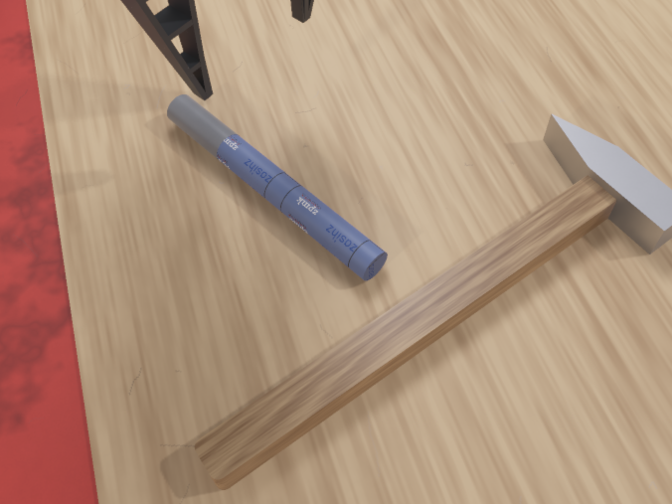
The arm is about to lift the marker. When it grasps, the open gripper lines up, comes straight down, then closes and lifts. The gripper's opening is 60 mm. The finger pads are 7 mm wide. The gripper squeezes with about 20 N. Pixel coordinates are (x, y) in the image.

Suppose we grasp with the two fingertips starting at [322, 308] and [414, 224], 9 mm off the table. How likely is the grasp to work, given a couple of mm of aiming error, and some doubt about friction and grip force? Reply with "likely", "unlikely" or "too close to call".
too close to call
